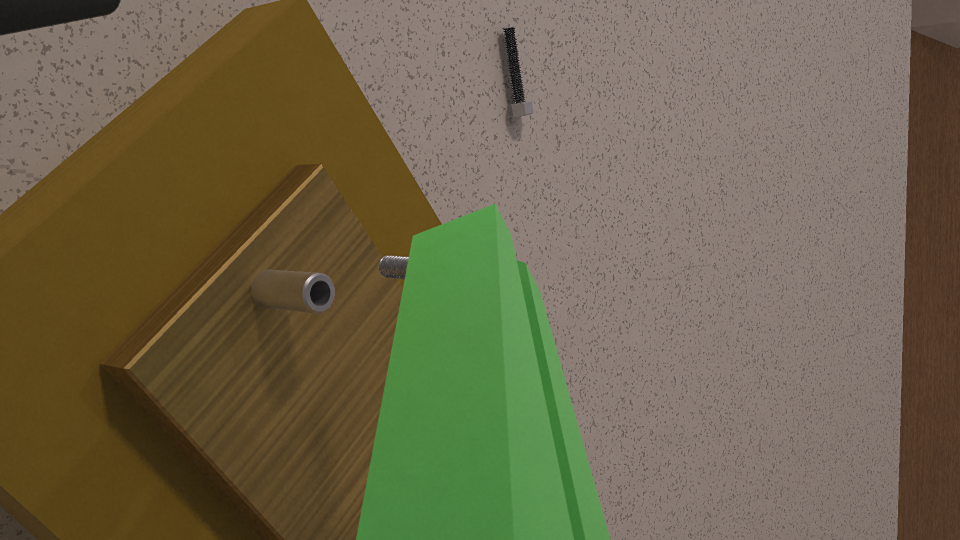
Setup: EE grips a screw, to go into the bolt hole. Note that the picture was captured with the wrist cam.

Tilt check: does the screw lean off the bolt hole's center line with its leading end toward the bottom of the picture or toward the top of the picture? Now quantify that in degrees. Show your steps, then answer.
Leading end at [386, 266]
10 mm back along its center line: [425, 269]
If it were straight, that would be at [426, 268]
The difference has a component of 1.2 px toward the bottom of the picture
At about 5.93 px/mm, that's 1.2 / 5.93 = 0.2 mm
Its back end leans asin(0.2 / 10) = 1° that way, so its leading end points toward the top of the picture
=> 1° up
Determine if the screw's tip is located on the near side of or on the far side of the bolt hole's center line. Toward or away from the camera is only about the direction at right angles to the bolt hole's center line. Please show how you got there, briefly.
Leading end at [386, 266], bolt hole at [320, 293]
Gap along the axis ≈ 11.4 mm
Pushed straight in, it lands at [344, 264]
Its miss has a component of 22.2 px to the far side
Scale that way ≈ 4.33 px/mm
Offset = 22.2 / 4.33 = 5.1 mm
=> Far side
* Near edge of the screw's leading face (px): [378, 265]
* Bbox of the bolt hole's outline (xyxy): [310, 280, 330, 306]
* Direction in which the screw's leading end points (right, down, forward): [-0.73, -0.06, 0.68]
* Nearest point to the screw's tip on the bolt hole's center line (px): [361, 296]
